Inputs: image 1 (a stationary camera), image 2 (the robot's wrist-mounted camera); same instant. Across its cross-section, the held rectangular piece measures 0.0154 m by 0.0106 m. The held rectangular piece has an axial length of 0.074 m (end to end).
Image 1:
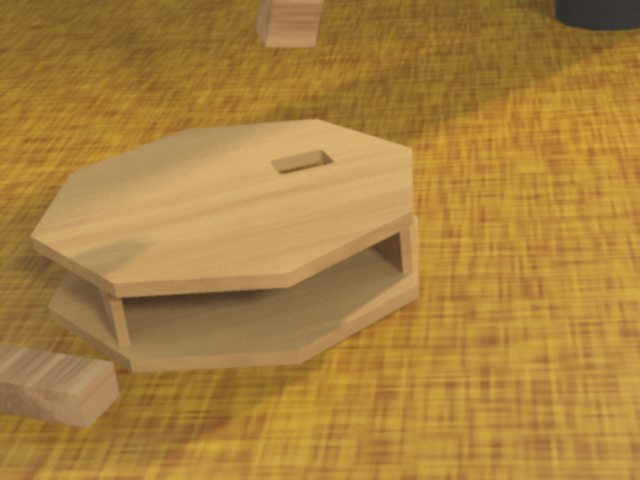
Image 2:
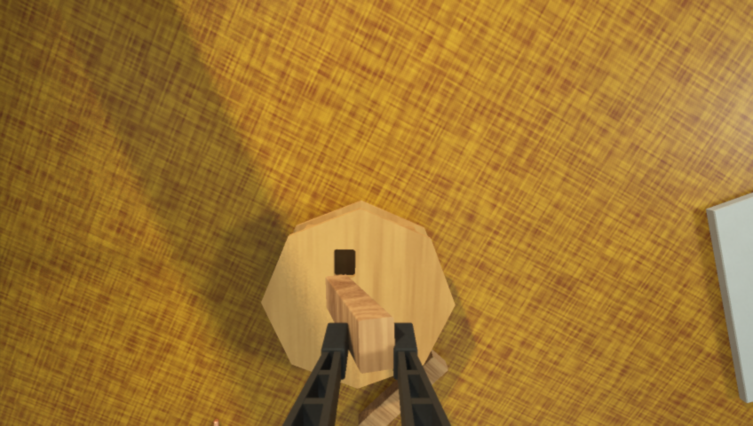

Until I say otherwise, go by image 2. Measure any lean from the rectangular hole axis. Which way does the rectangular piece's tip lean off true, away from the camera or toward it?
Away
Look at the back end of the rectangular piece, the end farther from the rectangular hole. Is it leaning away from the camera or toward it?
Toward it
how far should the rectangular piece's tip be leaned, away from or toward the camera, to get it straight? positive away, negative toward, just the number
-14°
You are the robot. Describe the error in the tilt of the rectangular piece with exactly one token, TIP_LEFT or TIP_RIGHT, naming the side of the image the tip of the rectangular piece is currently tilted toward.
TIP_LEFT
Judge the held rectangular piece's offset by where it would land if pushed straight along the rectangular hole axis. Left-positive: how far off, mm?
1.4 mm
